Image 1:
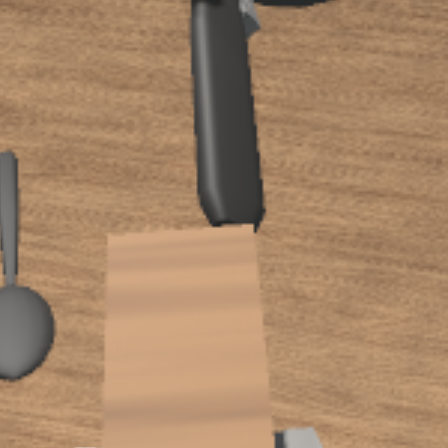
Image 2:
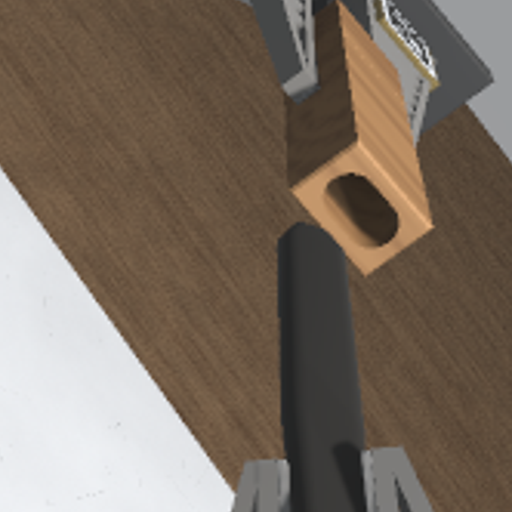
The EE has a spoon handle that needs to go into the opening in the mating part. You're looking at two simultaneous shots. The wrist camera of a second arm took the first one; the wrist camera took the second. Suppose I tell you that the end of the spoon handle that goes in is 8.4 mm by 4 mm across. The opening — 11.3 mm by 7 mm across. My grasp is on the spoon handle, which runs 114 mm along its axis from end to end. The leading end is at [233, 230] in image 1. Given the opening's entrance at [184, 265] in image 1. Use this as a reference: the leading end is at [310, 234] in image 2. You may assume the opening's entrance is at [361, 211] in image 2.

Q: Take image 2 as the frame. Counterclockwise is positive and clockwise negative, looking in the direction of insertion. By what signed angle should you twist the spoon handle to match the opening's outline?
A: -32°

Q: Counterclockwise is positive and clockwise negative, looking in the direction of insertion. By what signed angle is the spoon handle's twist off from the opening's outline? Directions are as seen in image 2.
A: +32°

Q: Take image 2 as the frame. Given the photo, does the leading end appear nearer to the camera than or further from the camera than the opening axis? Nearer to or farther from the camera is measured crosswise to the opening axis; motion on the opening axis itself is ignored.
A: nearer

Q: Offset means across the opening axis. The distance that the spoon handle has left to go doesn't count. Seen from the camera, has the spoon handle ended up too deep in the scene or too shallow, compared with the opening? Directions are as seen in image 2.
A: Too shallow

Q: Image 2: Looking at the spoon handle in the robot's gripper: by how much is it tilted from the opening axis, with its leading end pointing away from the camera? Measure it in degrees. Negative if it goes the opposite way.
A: 0

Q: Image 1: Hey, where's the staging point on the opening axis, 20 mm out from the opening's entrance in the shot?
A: [180, 141]

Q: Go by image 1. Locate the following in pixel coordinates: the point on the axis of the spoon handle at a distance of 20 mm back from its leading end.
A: [224, 116]

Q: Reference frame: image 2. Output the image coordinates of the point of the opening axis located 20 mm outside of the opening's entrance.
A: [372, 298]

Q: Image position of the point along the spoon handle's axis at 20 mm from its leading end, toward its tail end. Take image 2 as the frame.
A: [316, 329]

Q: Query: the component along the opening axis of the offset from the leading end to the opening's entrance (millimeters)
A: 9 mm

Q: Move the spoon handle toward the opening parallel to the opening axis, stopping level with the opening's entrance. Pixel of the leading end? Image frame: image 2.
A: [307, 198]

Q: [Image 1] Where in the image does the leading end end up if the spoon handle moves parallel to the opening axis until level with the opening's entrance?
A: [238, 289]
